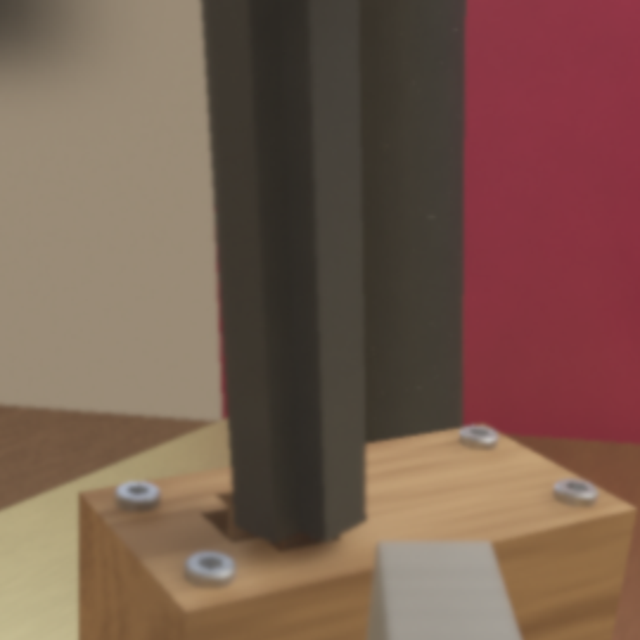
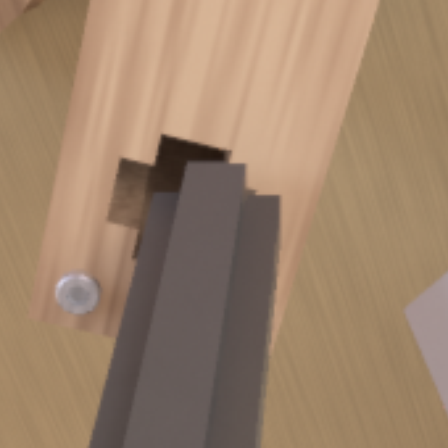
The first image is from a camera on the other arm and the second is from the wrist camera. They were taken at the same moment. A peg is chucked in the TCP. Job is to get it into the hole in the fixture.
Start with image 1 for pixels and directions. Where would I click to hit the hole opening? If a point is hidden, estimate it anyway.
(276, 516)
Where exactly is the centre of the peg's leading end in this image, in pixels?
(300, 514)
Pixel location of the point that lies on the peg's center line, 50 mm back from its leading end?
(282, 75)
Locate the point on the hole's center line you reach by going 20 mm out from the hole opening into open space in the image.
(287, 359)
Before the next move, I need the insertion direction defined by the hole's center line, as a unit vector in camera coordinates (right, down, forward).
[-0.06, 0.93, 0.35]
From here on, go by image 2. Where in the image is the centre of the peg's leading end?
(218, 217)
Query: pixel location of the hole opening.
(180, 206)
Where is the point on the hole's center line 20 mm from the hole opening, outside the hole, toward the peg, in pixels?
(172, 280)
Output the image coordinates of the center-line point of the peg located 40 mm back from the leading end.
(182, 422)
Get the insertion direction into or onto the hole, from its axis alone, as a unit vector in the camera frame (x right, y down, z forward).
[0.01, -0.52, 0.85]
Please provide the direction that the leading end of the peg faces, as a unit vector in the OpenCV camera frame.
[0.07, -0.60, 0.80]
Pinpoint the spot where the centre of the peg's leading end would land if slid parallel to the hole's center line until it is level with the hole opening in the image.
(218, 210)
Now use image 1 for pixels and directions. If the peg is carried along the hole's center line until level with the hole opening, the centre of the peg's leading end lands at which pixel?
(299, 531)
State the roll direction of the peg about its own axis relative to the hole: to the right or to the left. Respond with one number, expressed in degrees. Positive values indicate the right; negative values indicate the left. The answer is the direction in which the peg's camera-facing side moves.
+14
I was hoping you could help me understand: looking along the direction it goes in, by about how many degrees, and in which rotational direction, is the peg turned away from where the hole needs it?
14° counterclockwise
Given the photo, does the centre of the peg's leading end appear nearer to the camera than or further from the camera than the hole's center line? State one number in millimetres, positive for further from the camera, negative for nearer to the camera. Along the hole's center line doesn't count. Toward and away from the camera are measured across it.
-3.5
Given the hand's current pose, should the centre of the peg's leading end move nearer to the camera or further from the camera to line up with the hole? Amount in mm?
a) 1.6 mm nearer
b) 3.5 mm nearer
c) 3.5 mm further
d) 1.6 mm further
c
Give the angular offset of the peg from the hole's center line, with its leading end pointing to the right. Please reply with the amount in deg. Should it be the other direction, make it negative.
+6
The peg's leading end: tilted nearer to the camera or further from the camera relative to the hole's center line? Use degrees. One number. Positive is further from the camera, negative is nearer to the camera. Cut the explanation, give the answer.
+1
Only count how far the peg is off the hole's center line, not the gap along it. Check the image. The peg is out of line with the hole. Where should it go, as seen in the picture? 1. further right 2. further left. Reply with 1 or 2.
2
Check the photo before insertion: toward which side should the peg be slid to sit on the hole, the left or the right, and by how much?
The left, 2.9 mm
